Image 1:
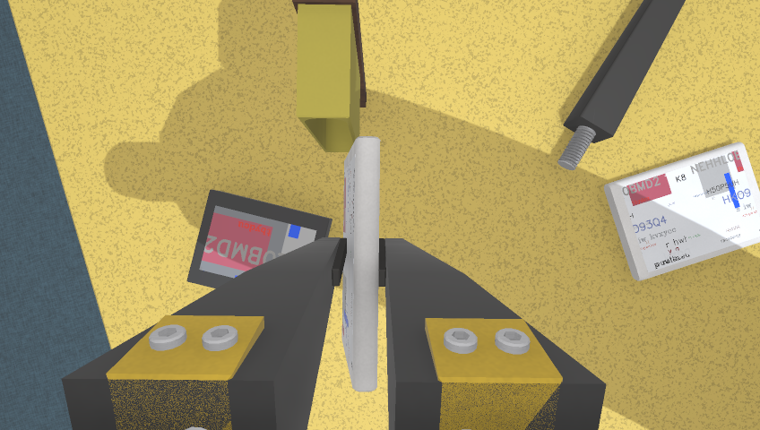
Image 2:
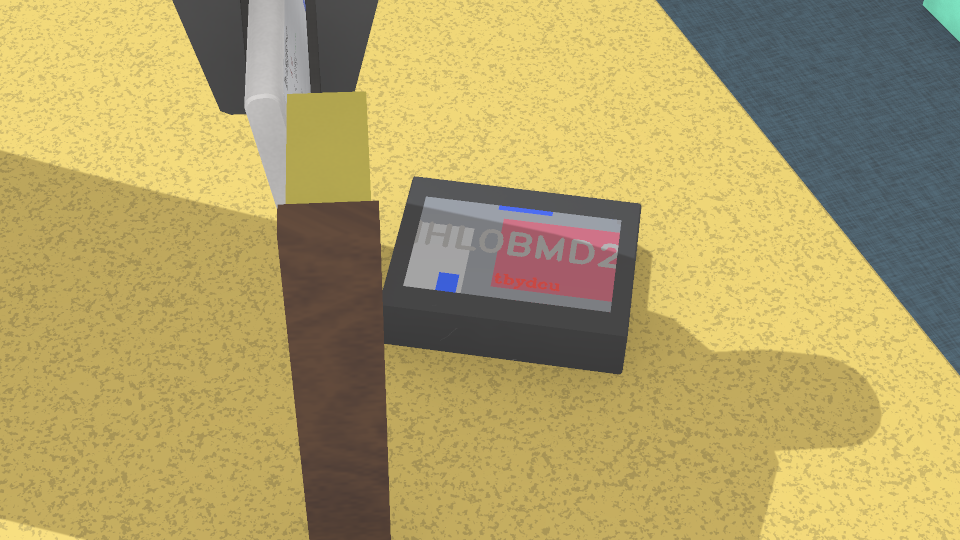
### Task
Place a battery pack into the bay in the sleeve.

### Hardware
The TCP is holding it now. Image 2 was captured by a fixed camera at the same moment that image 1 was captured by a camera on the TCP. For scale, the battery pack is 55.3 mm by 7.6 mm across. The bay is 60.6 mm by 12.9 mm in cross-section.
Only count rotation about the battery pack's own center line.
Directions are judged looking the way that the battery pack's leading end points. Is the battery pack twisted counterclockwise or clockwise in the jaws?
clockwise
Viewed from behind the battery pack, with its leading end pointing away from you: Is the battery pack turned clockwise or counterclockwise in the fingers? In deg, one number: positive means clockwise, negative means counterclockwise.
9
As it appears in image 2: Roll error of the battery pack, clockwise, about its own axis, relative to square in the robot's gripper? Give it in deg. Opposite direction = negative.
-9
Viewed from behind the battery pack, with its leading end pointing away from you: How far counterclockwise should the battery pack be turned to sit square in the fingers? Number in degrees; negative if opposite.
9
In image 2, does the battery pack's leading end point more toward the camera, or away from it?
toward
